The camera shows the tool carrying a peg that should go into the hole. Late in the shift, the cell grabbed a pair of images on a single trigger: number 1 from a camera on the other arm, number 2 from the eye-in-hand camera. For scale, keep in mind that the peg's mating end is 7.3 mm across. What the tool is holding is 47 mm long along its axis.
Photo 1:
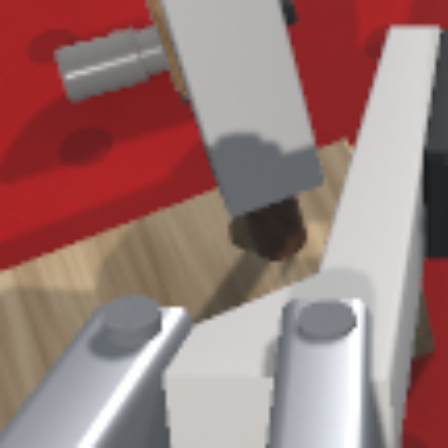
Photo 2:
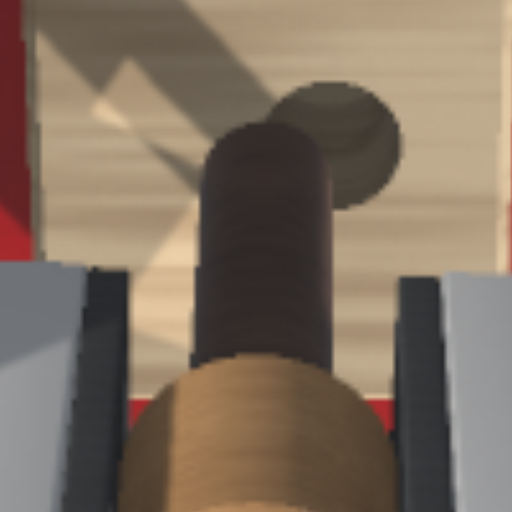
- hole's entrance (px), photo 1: (257, 227)
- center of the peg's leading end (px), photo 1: (279, 239)
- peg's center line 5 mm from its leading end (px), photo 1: (272, 215)
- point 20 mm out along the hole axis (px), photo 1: (225, 125)
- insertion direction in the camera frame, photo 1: [0.08, 0.68, 0.73]
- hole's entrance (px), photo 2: (330, 146)
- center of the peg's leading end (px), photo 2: (266, 180)
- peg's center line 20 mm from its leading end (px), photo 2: (261, 352)
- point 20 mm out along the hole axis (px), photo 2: (331, 316)
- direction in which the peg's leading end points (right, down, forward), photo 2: [0.01, -0.52, 0.86]
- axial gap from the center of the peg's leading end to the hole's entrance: 0.1 mm
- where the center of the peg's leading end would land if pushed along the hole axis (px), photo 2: (266, 179)
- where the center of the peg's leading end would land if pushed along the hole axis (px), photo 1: (280, 240)
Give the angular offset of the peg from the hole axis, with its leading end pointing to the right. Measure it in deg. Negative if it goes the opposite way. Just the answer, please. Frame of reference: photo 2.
0
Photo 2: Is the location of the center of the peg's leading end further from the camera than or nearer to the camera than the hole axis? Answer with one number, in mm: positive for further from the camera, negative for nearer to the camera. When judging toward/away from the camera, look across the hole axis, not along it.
2.1
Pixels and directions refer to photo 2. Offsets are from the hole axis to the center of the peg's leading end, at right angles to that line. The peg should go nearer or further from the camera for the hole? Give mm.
Nearer, 2.1 mm.
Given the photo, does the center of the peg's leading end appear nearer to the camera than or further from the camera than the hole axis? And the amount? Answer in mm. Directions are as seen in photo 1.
nearer, 3.3 mm
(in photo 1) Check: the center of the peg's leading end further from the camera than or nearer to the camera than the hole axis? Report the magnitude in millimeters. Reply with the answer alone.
nearer, 3.3 mm
